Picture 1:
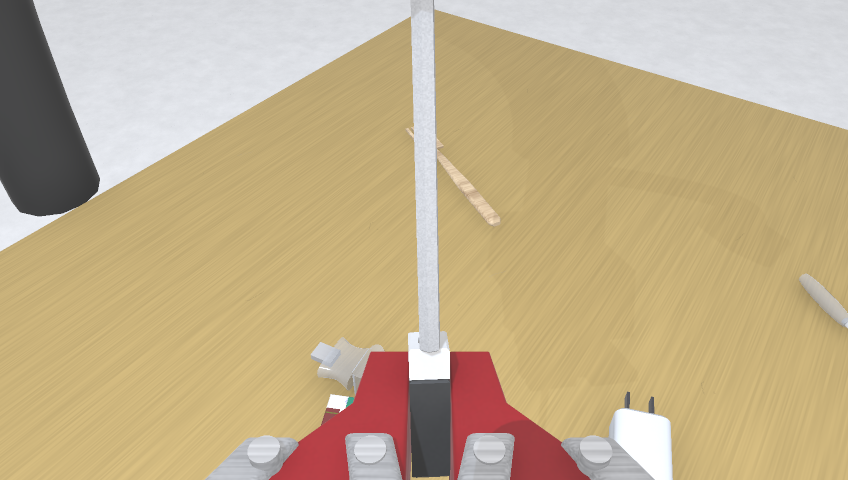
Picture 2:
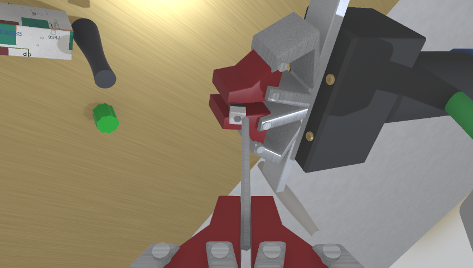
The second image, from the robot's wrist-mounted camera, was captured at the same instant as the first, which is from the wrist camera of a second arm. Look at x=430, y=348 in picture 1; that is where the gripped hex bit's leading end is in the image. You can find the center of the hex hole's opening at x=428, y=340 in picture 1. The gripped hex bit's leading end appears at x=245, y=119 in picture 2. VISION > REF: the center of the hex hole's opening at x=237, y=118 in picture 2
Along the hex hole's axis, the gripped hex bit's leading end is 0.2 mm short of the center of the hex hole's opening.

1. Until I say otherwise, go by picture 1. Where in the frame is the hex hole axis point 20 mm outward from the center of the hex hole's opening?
x=425, y=220

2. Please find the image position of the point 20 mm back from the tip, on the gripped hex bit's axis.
x=427, y=223

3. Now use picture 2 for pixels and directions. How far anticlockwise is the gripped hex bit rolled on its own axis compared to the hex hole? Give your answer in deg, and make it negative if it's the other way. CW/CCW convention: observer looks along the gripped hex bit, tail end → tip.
-9

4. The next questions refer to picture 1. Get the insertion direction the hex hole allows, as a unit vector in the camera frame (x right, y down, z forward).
[0.02, 0.96, 0.29]

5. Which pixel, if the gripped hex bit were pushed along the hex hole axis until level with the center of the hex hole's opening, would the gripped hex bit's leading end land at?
x=430, y=350

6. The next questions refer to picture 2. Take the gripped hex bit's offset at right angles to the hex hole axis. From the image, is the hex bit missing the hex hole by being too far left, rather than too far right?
No

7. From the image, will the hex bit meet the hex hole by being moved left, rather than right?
Yes

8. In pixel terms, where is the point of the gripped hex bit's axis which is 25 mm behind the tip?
x=245, y=156

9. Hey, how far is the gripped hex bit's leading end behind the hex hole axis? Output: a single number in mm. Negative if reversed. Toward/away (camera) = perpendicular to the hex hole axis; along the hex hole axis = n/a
0.5

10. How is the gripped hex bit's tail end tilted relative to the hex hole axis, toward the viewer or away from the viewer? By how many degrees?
1 degree toward

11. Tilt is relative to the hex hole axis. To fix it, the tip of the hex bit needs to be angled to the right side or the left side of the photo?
It needs to be angled to the left side.

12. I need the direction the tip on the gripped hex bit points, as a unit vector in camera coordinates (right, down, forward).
[0.01, -0.61, 0.79]

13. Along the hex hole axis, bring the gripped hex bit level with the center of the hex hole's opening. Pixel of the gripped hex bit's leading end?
x=245, y=119

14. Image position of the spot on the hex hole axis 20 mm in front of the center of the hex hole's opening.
x=239, y=147

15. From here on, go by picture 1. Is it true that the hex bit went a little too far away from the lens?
No
